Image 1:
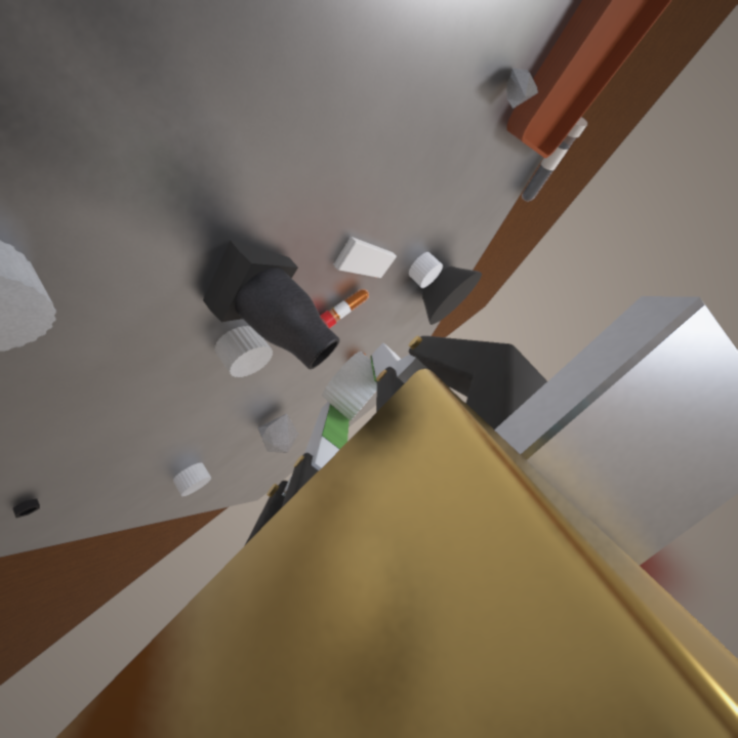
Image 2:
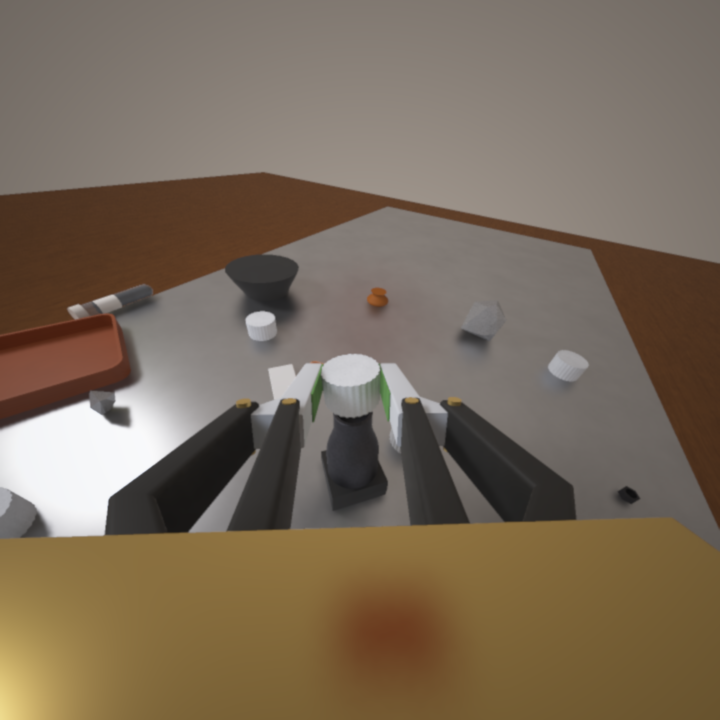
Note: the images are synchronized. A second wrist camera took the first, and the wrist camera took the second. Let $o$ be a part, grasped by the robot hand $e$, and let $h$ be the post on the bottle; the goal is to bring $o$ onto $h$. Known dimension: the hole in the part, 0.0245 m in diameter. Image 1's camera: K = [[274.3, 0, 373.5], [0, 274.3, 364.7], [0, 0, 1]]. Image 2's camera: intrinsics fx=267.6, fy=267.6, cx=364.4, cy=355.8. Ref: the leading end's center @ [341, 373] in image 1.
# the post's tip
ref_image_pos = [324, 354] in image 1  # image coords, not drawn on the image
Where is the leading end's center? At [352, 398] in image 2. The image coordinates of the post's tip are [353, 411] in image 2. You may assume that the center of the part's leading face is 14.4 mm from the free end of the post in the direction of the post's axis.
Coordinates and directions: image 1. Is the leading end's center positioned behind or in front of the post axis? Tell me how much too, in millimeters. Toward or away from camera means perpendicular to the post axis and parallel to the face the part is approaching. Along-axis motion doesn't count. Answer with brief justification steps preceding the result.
Image 1: leading end at [341, 373], post at [324, 354]
Image 2: leading end at [352, 398], post at [353, 411]
Let g be the gap along the axis, d the offset away from image 1's camera, and s the offset downward in image 1
s ≈ 1.0 mm
In image 1 it looks 13.0 mm out along the axis: 0.98 g + 0.21 d = 13.0
In image 2 it looks 7.2 mm out along the axis: 0.75 g + 0.65 d - 0.16 s = 7.2
Solving: g = 14.4 mm, d = -5.3 mm
=> 5.3 mm in front
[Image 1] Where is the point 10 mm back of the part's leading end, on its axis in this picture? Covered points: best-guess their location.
[356, 386]
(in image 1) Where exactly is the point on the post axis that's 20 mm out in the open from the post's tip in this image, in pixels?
[351, 380]
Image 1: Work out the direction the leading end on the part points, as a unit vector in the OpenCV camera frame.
[-0.76, -0.64, 0.07]
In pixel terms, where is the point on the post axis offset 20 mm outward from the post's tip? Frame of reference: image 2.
[353, 384]
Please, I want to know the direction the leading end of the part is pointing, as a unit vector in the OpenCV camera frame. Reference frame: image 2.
[0.04, 0.86, 0.51]
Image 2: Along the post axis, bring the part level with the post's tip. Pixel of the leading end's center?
[352, 417]
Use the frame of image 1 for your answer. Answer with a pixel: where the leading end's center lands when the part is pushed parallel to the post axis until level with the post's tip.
[322, 354]
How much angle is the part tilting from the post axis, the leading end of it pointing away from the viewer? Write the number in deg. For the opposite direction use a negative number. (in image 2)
0
